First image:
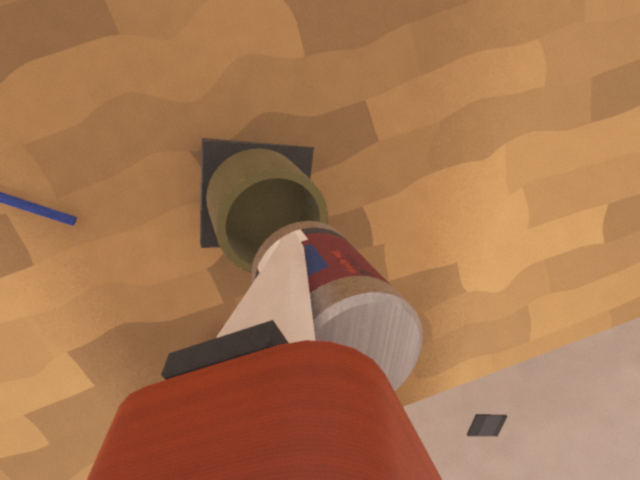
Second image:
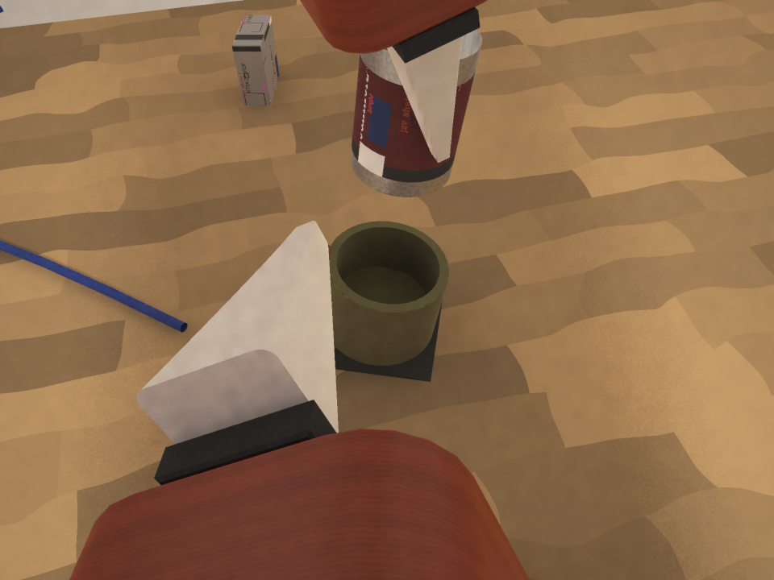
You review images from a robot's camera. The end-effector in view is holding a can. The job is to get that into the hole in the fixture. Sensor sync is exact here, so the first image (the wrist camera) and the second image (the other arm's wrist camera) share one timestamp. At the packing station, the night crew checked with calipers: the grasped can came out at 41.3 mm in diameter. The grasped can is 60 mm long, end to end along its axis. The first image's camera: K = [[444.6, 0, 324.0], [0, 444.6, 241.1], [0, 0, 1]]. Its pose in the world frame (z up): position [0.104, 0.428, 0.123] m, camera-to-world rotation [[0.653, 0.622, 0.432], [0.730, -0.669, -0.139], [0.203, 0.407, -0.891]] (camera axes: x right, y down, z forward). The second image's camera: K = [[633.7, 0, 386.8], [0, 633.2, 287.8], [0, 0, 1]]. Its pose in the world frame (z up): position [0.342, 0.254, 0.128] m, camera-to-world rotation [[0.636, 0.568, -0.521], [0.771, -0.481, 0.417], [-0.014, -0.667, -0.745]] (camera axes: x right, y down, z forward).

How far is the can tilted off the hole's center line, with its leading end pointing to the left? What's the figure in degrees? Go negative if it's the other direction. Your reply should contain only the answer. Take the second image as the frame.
-0.3
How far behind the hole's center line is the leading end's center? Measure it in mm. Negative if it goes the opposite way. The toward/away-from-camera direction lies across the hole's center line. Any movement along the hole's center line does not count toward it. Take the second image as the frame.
3.5
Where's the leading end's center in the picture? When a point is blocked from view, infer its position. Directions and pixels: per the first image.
(301, 267)
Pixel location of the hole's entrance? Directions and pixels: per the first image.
(274, 224)
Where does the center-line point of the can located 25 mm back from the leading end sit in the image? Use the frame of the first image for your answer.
(321, 298)
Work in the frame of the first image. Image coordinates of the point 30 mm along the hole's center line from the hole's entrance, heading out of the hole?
(290, 249)
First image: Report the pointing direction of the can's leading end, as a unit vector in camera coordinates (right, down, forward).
[-0.33, -0.38, 0.86]
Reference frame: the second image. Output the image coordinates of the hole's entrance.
(388, 263)
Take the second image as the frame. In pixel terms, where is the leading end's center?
(400, 167)
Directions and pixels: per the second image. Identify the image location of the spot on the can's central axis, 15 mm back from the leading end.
(405, 137)
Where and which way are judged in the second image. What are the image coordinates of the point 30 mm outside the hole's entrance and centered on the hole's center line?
(396, 217)
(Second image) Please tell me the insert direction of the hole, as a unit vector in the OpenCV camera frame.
[-0.12, 0.65, 0.75]
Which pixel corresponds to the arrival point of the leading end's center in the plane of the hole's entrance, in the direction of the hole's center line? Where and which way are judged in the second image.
(384, 257)
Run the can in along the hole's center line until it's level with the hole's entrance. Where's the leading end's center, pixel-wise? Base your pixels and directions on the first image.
(270, 218)
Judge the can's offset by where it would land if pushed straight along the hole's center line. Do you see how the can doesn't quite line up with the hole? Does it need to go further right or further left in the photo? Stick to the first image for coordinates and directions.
It needs to go further right.
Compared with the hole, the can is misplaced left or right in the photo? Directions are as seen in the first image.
Left
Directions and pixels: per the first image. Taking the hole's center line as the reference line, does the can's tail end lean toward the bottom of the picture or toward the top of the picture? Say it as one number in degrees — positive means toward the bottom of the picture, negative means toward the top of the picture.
-1.5
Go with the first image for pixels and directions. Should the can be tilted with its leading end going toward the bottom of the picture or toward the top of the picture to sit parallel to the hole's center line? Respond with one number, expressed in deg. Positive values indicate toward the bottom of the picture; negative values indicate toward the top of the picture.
-1.5
